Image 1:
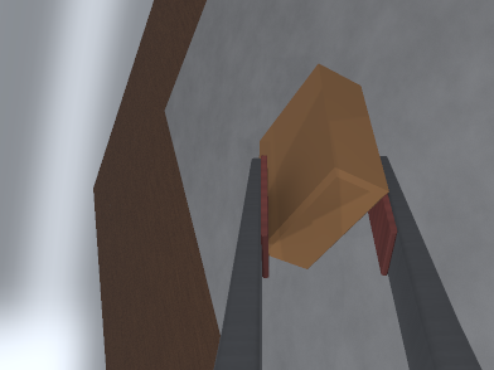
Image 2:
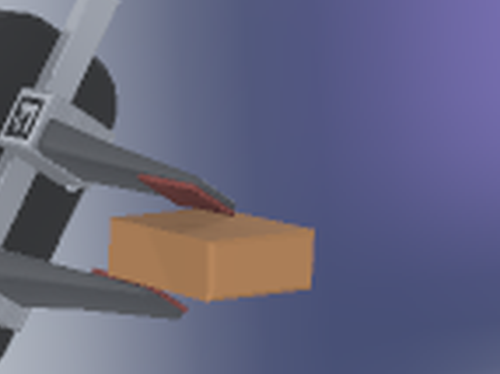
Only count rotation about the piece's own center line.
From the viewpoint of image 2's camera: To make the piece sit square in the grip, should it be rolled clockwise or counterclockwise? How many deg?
clockwise, 31 degrees
